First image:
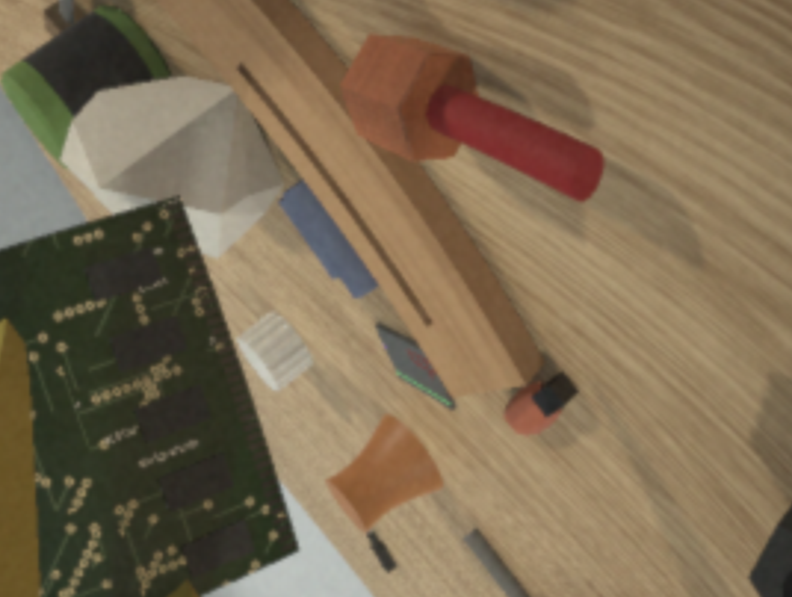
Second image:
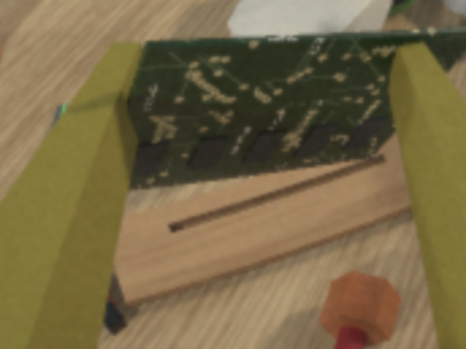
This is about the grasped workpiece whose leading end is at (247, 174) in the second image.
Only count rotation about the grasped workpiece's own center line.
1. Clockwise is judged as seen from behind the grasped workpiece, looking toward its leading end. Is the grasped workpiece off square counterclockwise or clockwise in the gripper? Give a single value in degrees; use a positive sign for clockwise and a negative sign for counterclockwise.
-18.7
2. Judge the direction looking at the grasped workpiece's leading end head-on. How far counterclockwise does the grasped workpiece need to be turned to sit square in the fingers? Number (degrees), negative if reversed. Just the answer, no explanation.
18.7
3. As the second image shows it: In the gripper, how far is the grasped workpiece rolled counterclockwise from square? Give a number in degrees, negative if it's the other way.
18.7
